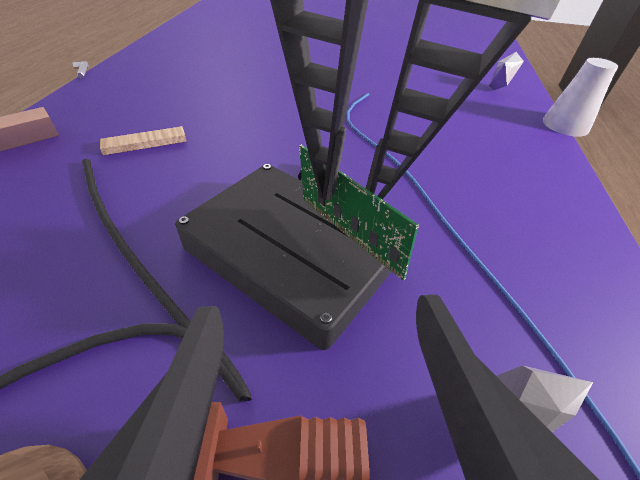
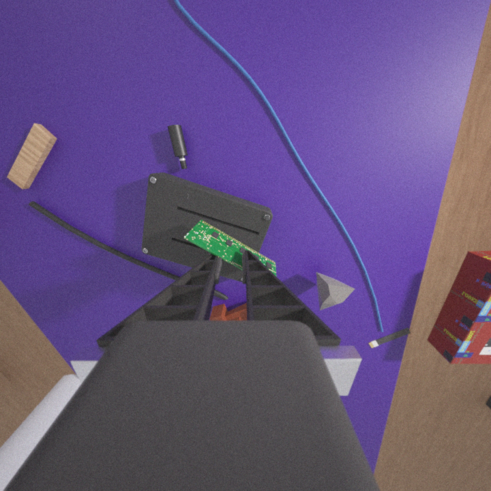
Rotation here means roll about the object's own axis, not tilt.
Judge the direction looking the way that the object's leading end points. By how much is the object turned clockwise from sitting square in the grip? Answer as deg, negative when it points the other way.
29

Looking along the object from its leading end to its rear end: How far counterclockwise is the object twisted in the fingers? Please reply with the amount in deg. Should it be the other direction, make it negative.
29

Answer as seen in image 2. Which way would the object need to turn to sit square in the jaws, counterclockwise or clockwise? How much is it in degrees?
29° counterclockwise

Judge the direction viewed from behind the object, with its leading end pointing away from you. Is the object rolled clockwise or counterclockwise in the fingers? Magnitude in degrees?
29° clockwise
